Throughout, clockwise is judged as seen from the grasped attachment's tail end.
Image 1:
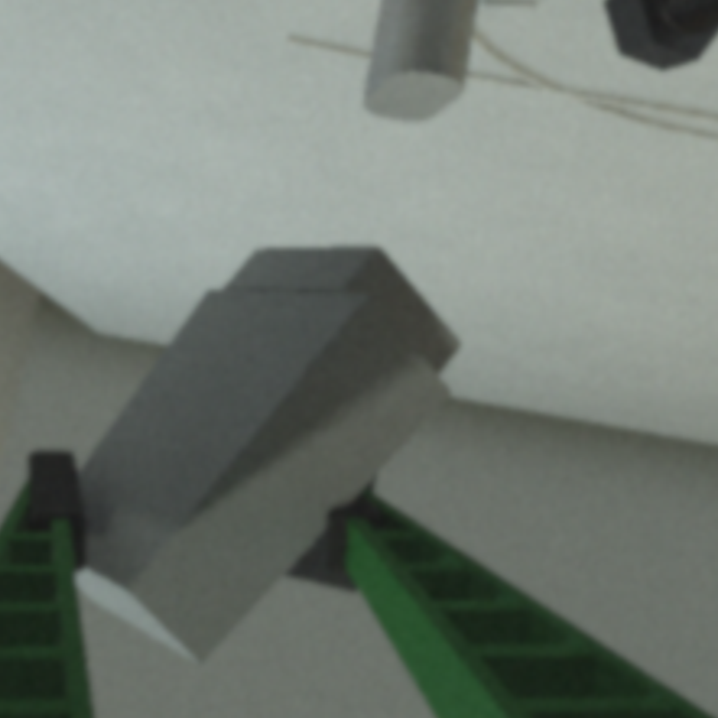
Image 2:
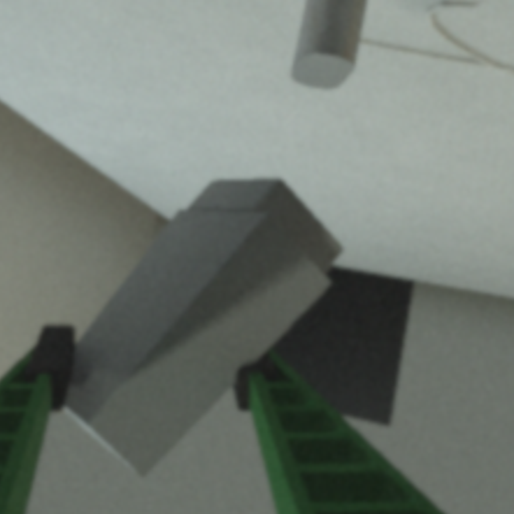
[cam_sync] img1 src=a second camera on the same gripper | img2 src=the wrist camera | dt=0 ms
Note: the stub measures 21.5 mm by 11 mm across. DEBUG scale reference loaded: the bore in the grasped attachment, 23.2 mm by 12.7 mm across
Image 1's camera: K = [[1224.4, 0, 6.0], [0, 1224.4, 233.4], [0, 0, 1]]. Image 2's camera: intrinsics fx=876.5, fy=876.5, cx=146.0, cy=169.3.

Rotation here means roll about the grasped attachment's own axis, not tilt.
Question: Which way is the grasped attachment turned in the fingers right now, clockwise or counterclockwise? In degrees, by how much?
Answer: clockwise, 28.8°

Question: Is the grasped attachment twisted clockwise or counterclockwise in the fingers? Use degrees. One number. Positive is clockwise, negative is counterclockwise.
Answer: +28.8

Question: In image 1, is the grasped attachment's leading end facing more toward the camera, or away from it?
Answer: away
